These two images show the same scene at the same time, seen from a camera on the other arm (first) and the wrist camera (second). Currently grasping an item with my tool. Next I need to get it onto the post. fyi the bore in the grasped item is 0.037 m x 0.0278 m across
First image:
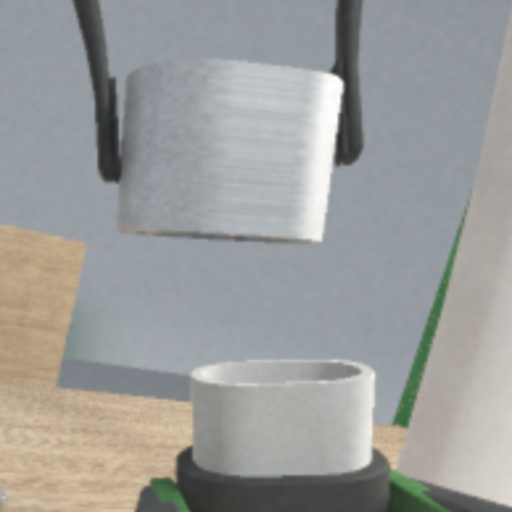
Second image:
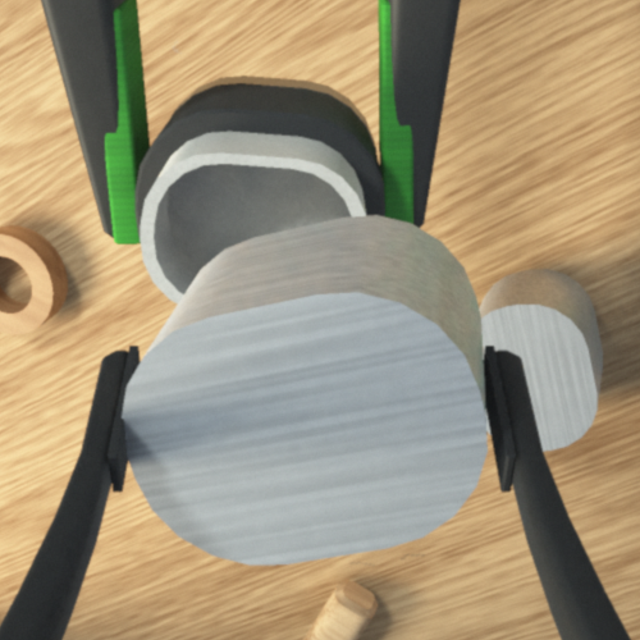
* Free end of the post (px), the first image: (279, 371)
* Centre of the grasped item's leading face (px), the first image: (216, 237)
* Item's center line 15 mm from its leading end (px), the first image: (224, 160)
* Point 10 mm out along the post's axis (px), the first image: (280, 323)
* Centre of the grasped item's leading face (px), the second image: (329, 336)
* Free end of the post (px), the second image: (253, 239)
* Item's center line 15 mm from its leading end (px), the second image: (316, 382)
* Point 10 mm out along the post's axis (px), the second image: (250, 257)
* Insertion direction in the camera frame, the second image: [0.01, -0.33, 0.94]
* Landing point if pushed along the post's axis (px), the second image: (328, 275)
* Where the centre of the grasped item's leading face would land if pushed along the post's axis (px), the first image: (218, 369)
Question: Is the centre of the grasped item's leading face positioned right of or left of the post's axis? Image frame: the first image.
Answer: Left
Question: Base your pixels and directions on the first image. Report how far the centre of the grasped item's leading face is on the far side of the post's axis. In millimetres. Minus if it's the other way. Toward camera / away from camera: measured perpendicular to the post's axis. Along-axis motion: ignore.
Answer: 3.8
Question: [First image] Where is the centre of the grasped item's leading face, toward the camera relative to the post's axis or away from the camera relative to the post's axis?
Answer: Away
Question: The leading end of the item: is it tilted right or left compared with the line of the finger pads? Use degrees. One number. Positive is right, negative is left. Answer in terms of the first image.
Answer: -7
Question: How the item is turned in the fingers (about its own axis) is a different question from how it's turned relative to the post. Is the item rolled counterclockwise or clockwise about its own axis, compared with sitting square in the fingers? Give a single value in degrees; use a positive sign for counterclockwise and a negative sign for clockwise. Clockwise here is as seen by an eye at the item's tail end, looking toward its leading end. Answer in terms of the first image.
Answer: 15
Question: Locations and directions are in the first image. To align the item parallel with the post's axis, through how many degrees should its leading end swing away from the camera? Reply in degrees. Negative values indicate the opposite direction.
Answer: 3
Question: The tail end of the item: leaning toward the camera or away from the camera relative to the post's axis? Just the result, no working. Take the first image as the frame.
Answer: Away
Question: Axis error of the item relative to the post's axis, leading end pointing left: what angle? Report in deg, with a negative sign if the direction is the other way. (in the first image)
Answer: 6
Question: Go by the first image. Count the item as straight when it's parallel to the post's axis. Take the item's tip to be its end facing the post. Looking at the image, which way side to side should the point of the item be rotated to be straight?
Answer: Right
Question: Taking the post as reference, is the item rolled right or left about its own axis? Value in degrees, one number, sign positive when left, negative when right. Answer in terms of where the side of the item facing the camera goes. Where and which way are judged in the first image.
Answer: -19
